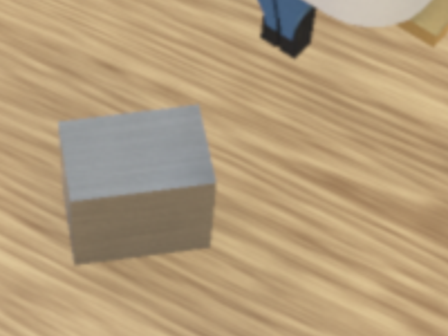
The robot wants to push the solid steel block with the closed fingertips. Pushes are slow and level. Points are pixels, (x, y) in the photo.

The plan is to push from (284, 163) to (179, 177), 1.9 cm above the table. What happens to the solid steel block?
It slides along with almost no turn.
